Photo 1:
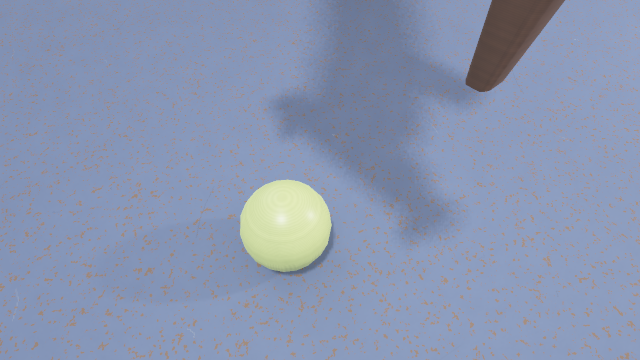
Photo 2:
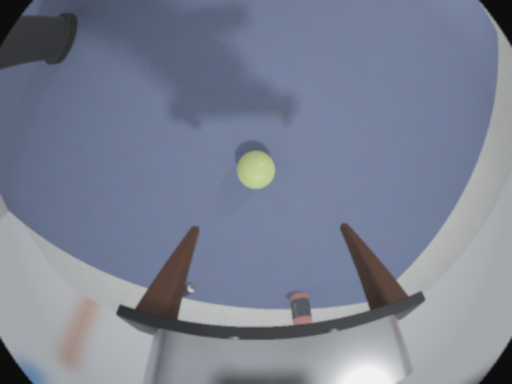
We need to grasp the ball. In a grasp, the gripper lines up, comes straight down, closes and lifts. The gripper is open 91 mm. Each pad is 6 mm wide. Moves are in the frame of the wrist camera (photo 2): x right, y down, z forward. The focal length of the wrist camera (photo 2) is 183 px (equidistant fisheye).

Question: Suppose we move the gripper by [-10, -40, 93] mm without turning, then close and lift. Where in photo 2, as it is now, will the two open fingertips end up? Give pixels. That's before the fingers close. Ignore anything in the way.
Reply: [215, 177] and [296, 176]

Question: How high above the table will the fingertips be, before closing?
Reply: 23 mm

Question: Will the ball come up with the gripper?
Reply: Yes.

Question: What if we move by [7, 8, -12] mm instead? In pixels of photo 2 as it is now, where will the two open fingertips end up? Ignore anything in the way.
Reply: [204, 246] and [357, 241]

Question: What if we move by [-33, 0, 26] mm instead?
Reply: [171, 220] and [285, 221]

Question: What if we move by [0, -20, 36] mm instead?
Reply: [211, 195] and [322, 194]

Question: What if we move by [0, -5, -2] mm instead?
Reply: [198, 221] and [341, 218]
